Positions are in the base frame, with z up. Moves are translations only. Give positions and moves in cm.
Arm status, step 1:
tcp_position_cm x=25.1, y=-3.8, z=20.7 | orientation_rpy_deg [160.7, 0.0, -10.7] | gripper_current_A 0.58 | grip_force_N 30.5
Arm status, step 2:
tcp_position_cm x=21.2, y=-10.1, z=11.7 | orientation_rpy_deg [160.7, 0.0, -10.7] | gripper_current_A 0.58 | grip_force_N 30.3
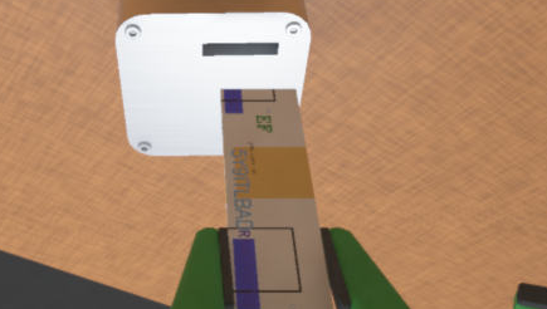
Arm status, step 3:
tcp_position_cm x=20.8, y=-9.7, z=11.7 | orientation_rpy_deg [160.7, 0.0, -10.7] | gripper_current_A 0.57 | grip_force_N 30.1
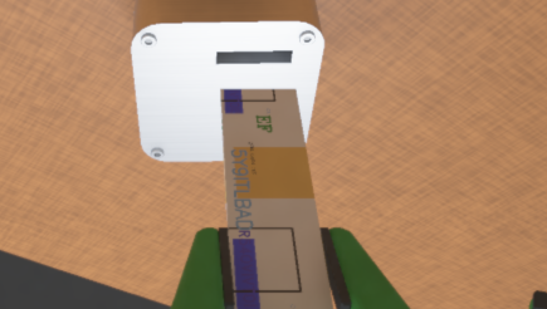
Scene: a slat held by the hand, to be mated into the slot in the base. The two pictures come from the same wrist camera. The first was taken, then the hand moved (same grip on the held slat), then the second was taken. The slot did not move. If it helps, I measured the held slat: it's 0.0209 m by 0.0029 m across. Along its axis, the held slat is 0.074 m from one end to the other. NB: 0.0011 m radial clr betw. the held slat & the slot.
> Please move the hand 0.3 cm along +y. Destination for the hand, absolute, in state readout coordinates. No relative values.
x=20.8, y=-9.4, z=11.7

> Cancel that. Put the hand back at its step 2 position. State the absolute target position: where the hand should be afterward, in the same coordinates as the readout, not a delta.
x=21.2, y=-10.1, z=11.7
